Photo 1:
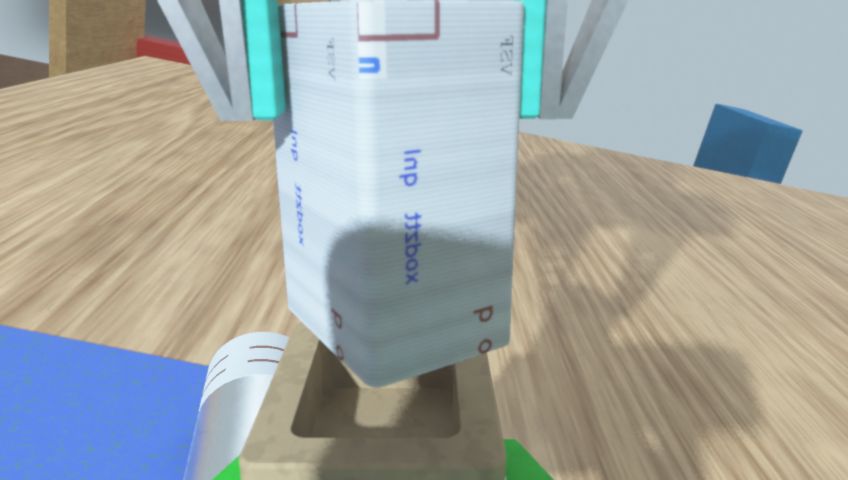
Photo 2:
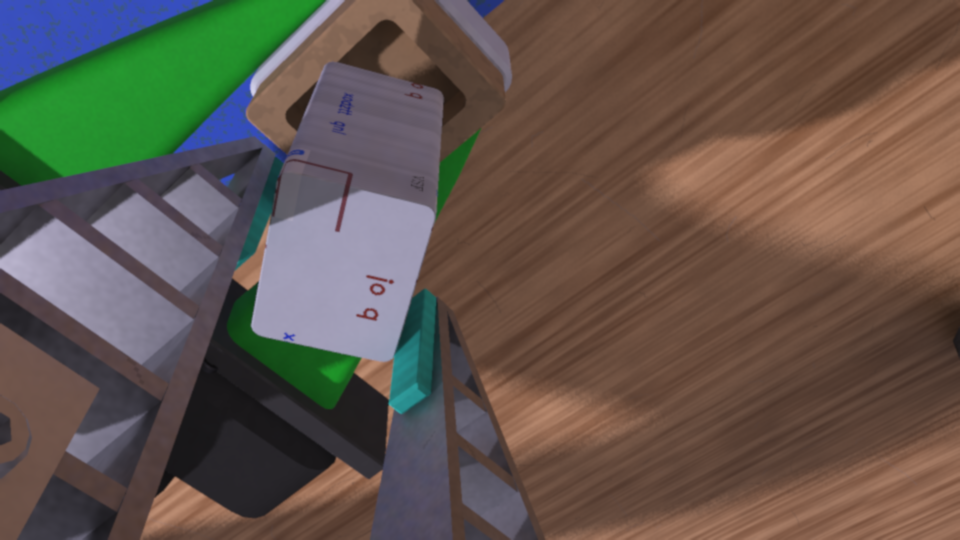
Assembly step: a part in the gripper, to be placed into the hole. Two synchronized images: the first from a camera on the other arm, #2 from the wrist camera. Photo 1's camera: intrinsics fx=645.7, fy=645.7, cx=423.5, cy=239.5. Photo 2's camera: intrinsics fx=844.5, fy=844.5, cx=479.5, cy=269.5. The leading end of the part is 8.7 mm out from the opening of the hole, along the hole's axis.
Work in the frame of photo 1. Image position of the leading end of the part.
[392, 323]
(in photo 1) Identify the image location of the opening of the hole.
[381, 378]
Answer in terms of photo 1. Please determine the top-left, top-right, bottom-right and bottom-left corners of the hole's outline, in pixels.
[321, 333], [452, 333], [461, 438], [287, 438]
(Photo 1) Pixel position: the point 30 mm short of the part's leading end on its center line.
[386, 64]
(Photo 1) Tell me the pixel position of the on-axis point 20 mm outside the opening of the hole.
[377, 228]
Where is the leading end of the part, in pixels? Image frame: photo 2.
[369, 146]
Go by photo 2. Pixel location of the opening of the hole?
[375, 109]
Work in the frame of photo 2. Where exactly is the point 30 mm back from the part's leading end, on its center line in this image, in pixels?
[345, 247]
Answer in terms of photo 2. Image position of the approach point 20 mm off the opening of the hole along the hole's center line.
[363, 163]
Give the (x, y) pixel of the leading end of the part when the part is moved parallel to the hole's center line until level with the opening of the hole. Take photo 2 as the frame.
[374, 123]
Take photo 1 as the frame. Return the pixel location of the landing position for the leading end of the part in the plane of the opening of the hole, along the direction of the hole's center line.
[393, 386]
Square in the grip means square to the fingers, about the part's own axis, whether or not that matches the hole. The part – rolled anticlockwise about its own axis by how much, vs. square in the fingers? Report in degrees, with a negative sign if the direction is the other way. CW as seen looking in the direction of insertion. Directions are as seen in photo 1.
32.0
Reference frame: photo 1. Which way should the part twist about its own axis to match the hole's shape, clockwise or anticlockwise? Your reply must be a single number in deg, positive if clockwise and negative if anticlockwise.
32.0
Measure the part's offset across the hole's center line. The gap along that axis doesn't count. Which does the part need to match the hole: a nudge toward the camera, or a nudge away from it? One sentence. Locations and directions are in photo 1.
It needs a nudge away from the camera.
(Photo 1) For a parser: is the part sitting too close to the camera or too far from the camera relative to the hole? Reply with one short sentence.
It is too close to the camera.
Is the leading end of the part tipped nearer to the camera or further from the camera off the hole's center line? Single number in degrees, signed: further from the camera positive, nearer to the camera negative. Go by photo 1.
0.0
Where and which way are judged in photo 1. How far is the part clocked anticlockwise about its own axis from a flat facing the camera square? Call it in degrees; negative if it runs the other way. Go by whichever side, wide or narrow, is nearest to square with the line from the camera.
28.7
